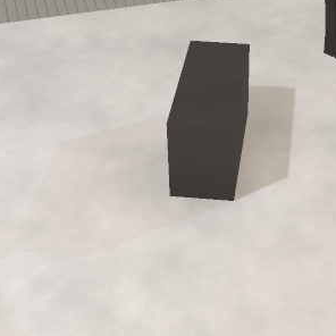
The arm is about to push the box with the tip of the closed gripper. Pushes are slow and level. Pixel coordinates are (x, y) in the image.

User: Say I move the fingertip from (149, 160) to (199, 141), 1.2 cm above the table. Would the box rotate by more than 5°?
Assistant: Yes.
